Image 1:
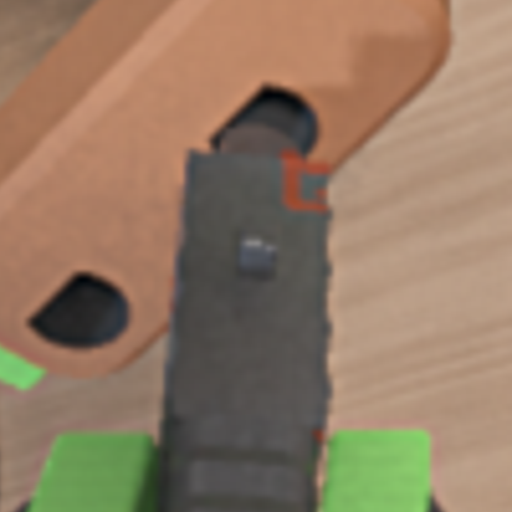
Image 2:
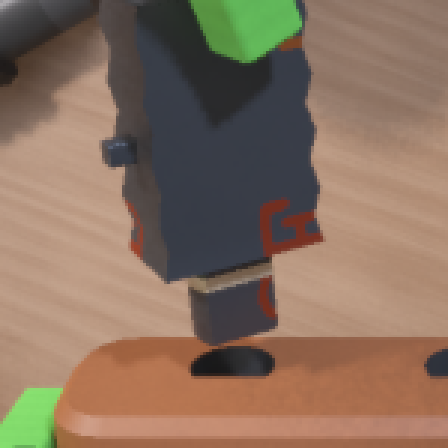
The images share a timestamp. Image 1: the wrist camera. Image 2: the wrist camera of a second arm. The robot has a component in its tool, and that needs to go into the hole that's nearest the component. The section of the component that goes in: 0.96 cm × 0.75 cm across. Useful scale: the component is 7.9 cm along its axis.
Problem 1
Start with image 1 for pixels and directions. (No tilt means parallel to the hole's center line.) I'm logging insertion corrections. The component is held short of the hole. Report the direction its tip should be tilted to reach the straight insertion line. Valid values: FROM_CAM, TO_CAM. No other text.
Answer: TO_CAM

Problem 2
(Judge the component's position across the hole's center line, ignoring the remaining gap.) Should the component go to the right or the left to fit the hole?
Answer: It should go to the right.

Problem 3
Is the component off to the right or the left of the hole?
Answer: It's off to the left.

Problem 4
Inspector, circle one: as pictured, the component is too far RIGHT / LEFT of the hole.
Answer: Left

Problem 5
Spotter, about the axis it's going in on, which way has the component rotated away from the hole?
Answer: Counterclockwise

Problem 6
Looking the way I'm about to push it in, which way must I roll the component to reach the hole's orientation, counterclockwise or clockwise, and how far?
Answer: Clockwise, 32.0°.

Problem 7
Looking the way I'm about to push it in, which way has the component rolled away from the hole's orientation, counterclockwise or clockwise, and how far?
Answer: Counterclockwise, 32.0°.
